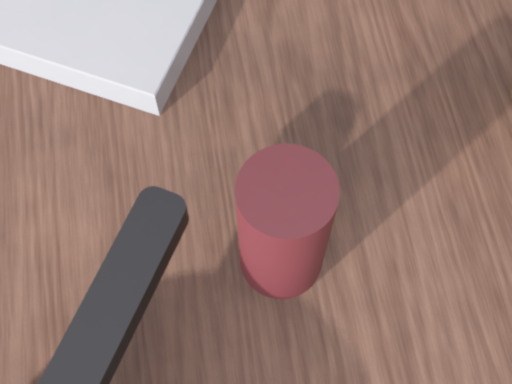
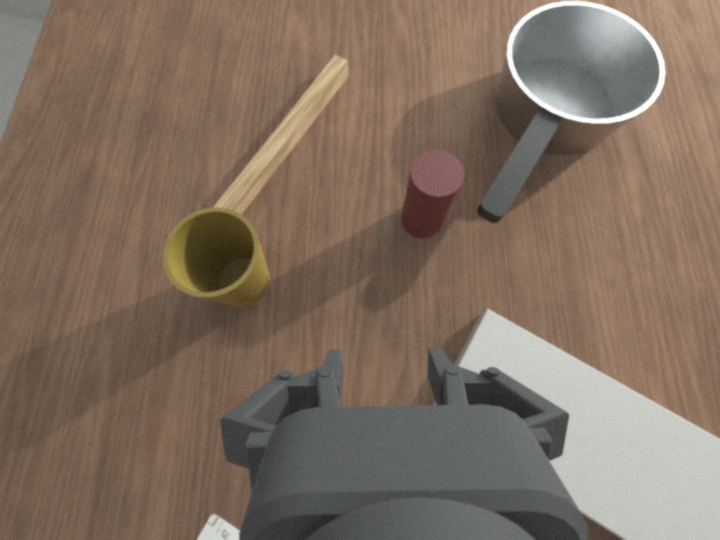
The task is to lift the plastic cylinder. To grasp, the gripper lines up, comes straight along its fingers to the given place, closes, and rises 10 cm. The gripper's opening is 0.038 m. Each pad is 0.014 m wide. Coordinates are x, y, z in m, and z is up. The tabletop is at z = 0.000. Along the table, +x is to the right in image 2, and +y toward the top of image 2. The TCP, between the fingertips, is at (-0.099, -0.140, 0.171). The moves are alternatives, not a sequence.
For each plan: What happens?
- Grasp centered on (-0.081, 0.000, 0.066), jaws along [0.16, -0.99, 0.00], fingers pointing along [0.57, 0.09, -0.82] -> The fingers miss it, and close on air.
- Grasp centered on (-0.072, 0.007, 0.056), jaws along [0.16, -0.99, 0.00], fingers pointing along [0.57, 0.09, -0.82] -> It slips out as the fingers close.
